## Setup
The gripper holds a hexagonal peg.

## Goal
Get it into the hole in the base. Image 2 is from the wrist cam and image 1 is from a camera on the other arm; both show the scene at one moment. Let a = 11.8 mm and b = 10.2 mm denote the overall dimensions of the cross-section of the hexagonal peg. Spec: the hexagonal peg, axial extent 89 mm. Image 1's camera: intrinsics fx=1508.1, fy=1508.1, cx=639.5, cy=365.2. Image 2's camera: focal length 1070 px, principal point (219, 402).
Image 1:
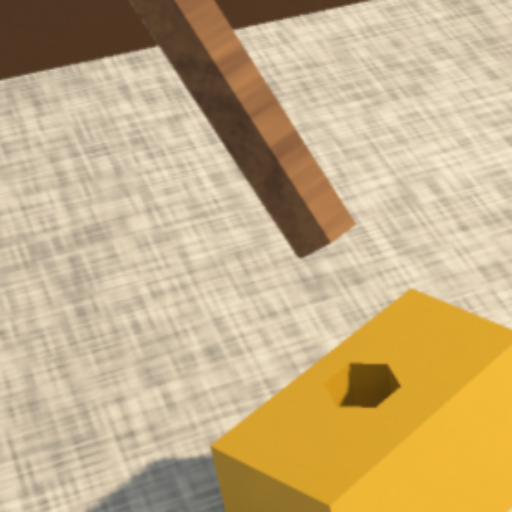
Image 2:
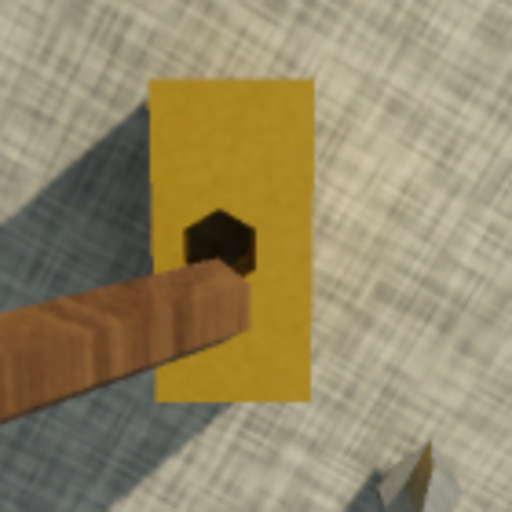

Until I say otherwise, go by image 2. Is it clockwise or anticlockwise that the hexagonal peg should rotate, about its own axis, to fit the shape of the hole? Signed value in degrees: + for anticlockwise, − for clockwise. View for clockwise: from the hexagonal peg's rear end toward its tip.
0

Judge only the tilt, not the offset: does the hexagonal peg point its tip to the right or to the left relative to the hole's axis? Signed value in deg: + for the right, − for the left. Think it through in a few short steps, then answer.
Tip at (217, 302)
30 mm back along its center line: (68, 348)
If it were straight, that would be at (217, 349)
The difference has a component of 152.9 px to the left
At about 9.17 px/mm, that's 152.9 / 9.17 = 16.7 mm
Its rear end leans asin(16.7 / 30) = 34° that way, so its tip points to the right
=> 34

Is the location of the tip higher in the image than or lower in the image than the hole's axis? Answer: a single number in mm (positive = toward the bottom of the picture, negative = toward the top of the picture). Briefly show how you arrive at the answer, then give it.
Tip at (217, 302), hole at (219, 250)
Gap along the axis ≈ 32.0 mm
Pushed straight in, it lands at (218, 269)
Its miss has a component of 19.0 px toward the bottom of the picture
Scale that way ≈ 6.17 px/mm
Offset = 19.0 / 6.17 = 3.1 mm
=> 3.1

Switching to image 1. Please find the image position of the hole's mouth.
(362, 384)

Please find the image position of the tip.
(326, 240)

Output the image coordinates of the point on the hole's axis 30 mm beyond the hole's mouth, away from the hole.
(341, 241)

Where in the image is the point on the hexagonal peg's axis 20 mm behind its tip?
(255, 130)

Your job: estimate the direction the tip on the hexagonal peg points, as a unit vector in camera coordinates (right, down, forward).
[0.48, 0.82, 0.32]

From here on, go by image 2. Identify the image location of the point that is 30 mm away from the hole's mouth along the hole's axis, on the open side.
(219, 277)

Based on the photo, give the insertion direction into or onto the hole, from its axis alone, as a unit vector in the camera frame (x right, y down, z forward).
[0.00, -0.26, 0.97]

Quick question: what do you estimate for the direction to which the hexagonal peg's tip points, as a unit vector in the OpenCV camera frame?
[0.56, -0.25, 0.79]

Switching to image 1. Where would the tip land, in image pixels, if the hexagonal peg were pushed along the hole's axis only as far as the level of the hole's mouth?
(349, 394)
